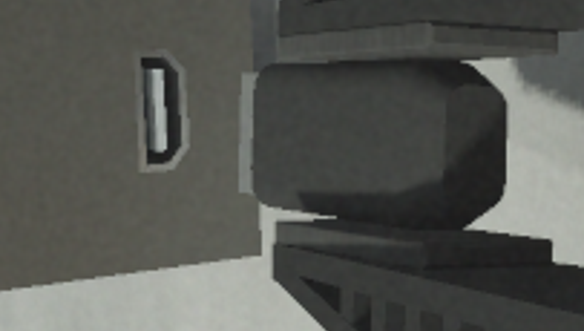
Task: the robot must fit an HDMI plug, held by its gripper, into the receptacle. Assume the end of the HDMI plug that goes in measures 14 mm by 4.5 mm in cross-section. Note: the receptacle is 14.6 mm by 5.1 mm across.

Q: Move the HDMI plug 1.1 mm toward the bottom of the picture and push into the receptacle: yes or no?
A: No. That move goes the wrong way. Swing the HDMI plug's tail end 2.2° toward the bottom of the picture, pivoting on its tip. Turn it 5.6° anticlockwise, as seen from its tail end. Shift the HDMI plug 1.1 mm toward the top of the picture. Then guide it straight in.
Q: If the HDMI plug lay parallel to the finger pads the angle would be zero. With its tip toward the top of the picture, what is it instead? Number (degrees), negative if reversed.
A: 0.8
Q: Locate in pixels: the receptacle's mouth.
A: (162, 110)
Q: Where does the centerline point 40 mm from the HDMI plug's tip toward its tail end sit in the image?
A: (435, 145)
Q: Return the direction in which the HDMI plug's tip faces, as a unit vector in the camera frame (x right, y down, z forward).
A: [-0.60, -0.03, 0.80]
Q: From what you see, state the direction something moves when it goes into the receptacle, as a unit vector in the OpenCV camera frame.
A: [-0.58, -0.06, 0.82]
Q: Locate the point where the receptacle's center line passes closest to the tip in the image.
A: (254, 123)
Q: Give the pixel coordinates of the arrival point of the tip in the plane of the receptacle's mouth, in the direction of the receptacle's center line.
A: (164, 119)
